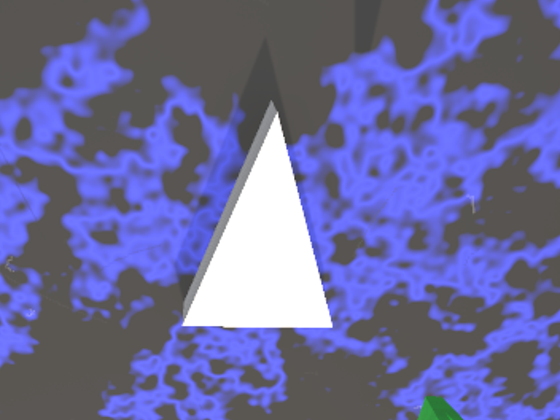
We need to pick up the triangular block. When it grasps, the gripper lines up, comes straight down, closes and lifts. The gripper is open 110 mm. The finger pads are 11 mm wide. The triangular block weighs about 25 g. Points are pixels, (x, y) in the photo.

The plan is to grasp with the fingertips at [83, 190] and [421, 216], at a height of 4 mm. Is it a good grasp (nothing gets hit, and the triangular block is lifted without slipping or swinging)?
Yes
